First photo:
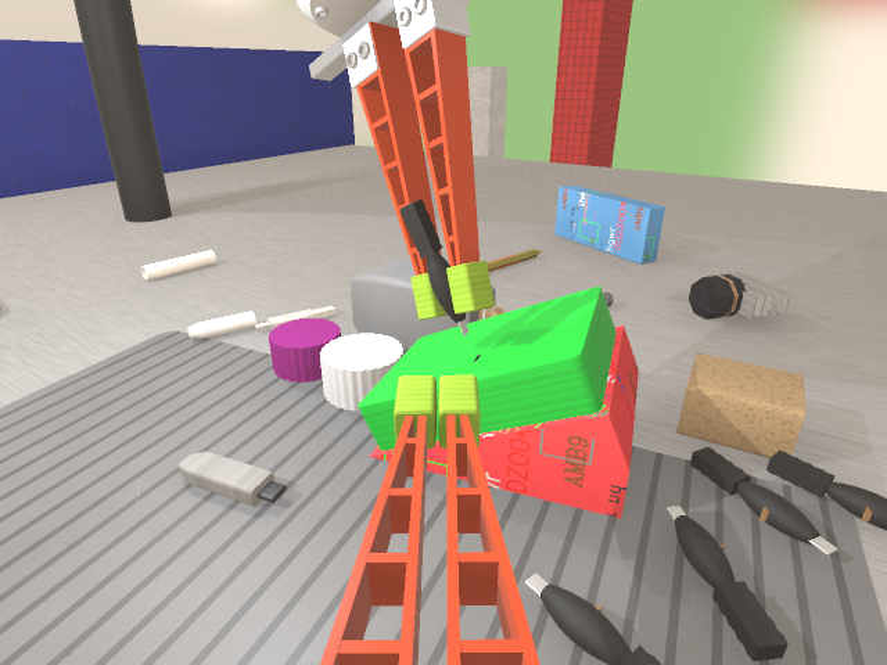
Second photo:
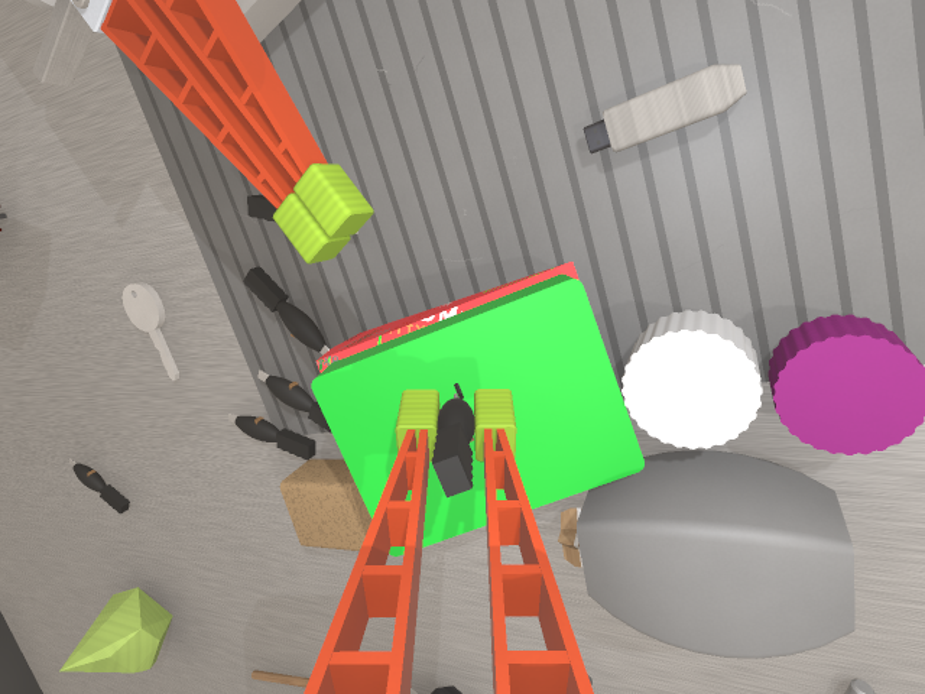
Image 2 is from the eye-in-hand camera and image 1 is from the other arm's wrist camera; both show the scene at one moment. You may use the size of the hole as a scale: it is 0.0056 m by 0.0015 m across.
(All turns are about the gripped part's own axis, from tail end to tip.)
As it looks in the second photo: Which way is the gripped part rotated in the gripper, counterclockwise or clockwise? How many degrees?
20.6° counterclockwise

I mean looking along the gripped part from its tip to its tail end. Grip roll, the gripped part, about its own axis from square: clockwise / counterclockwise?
clockwise

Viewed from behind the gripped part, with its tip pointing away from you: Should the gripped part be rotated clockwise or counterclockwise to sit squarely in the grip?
clockwise
